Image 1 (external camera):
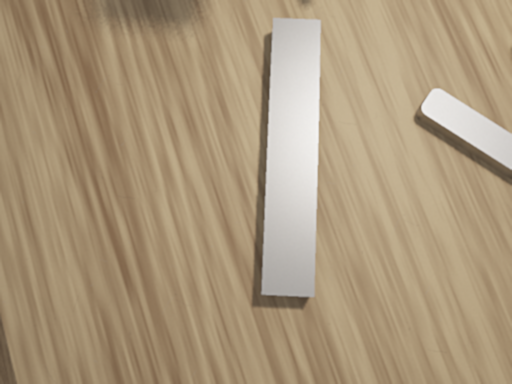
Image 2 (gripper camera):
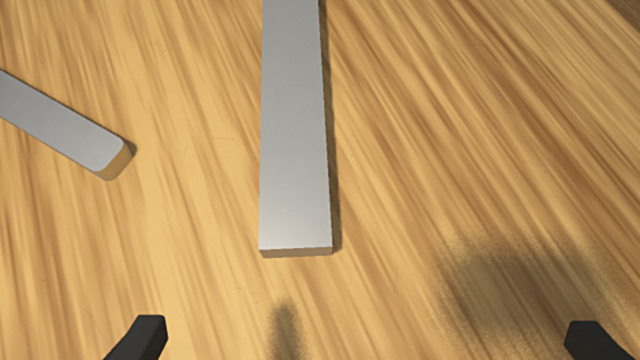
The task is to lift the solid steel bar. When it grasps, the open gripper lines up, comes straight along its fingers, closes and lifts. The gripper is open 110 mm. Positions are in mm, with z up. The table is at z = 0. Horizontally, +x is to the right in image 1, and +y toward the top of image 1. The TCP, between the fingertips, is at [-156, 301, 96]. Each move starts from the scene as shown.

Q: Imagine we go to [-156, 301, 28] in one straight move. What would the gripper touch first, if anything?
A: Nothing

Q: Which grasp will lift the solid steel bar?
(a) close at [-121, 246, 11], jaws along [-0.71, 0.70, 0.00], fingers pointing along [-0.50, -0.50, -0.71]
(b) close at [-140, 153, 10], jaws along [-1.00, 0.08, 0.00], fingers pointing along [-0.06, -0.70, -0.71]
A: (b)

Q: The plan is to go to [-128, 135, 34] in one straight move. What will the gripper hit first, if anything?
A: Nothing
